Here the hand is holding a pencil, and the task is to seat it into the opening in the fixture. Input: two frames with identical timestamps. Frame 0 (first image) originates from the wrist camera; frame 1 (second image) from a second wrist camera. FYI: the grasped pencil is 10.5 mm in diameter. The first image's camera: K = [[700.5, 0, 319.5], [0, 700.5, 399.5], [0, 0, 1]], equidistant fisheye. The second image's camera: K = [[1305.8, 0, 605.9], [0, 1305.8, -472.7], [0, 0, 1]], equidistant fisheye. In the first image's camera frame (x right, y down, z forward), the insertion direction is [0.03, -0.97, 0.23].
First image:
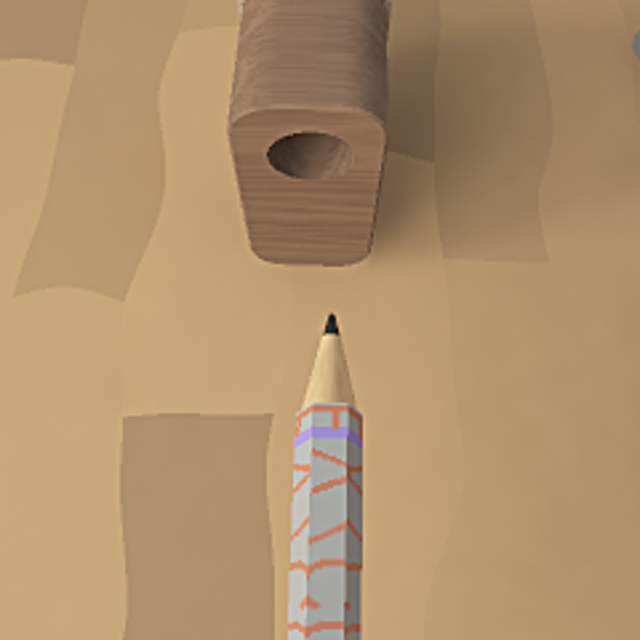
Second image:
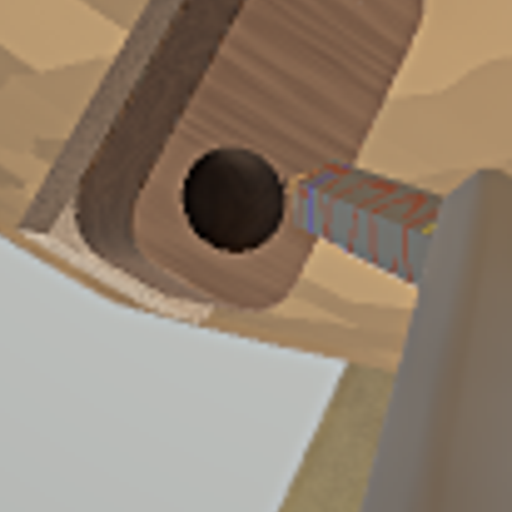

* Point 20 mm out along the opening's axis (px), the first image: (307, 253)
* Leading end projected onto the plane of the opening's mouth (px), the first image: (336, 157)
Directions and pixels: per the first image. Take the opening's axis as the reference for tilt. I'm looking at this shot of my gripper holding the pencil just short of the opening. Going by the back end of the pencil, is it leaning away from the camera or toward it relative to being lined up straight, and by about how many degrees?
Toward the camera, 11°
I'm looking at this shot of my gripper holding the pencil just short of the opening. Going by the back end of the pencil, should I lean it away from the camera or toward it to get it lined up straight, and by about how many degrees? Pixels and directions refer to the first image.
Away from the camera, 11°
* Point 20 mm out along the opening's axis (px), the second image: (284, 198)
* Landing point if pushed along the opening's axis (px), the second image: (208, 185)
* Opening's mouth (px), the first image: (311, 157)
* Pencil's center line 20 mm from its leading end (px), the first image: (329, 425)
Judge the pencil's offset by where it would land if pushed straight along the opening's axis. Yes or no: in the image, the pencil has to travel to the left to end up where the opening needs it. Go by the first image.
Yes
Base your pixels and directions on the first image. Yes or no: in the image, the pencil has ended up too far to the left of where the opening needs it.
No
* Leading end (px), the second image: (288, 182)
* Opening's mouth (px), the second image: (234, 199)
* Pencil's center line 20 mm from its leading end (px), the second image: (340, 205)
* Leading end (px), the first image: (331, 315)
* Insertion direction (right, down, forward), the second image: [-0.58, 0.44, 0.68]
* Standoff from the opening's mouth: 31.5 mm
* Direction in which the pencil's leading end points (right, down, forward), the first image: [0.03, -0.91, 0.41]
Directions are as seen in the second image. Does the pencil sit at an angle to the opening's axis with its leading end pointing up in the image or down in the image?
Up
